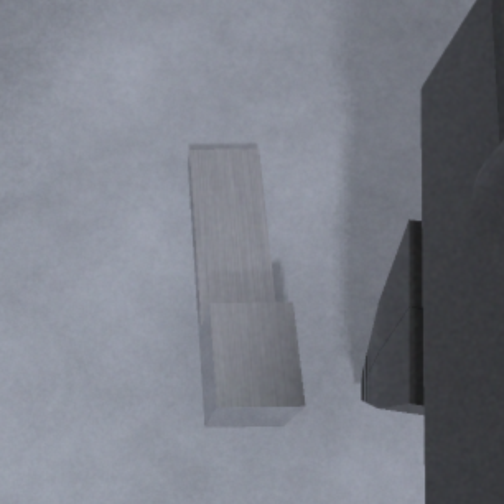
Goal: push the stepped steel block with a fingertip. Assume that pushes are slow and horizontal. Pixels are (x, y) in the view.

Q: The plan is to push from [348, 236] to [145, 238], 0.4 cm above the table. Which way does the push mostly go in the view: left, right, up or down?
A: left

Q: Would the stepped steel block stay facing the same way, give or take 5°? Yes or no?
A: No
